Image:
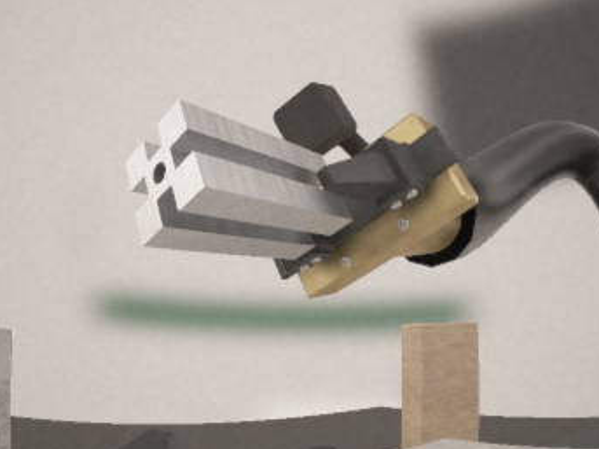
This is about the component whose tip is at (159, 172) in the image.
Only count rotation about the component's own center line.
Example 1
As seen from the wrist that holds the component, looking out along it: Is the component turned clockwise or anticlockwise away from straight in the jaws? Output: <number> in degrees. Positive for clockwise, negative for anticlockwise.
0
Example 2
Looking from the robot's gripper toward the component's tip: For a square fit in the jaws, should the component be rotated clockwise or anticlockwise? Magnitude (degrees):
0 degrees
